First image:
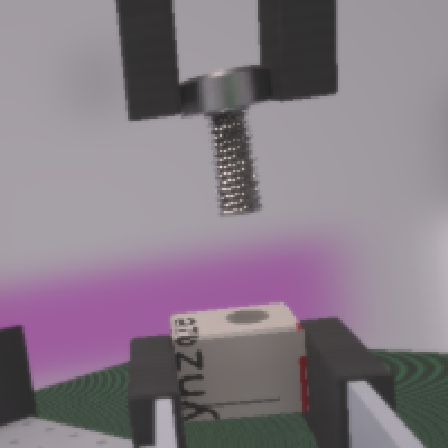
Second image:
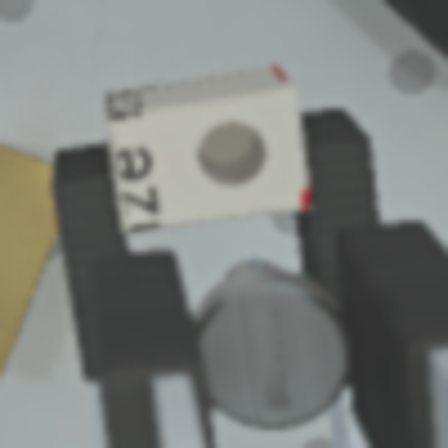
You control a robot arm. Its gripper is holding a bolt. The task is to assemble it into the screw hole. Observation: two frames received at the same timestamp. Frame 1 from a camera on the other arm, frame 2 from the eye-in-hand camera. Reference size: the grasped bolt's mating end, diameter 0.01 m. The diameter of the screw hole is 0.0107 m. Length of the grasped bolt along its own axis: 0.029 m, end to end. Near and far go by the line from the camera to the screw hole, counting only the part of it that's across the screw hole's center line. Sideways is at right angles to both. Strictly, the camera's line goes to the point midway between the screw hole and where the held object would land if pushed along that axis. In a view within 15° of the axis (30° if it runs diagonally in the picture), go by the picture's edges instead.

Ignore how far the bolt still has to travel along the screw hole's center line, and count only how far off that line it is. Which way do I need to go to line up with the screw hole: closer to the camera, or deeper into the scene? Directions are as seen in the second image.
Closer to the camera.
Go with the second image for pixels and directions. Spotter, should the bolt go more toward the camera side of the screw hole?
Yes
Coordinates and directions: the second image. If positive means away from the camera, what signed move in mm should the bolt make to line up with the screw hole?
-12.5 mm
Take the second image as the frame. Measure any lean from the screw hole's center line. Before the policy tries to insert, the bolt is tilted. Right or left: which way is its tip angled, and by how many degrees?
Right, 2 degrees
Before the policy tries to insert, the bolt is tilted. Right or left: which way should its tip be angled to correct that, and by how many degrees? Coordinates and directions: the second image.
Left, 2 degrees
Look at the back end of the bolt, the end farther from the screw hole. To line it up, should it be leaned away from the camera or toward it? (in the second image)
Away
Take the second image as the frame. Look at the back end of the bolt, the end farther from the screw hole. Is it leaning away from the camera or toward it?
Toward it
